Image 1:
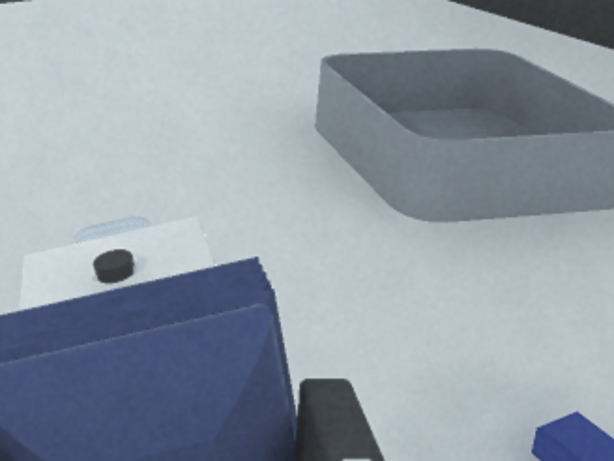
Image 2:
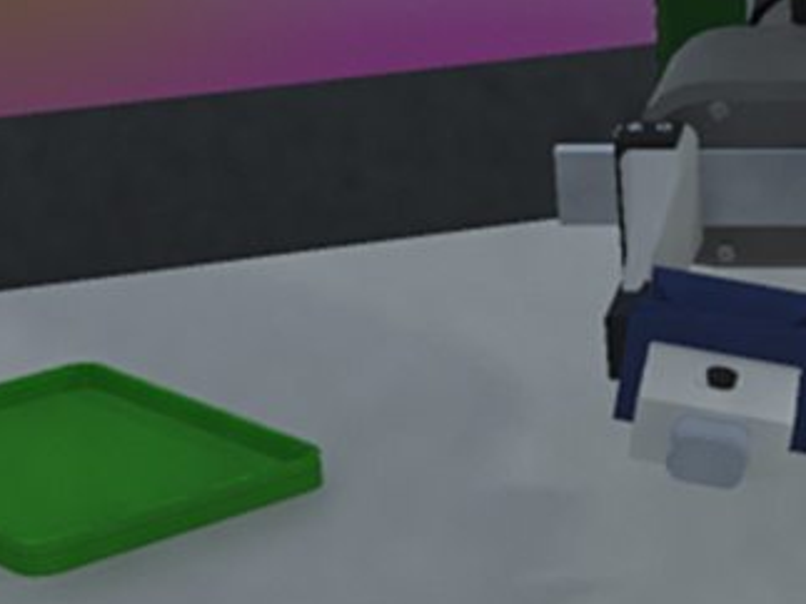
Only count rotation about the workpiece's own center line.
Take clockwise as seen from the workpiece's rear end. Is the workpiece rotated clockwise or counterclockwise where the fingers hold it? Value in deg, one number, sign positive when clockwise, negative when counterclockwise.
-12

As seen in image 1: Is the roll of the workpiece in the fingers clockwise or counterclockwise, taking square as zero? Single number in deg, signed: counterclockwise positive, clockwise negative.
12
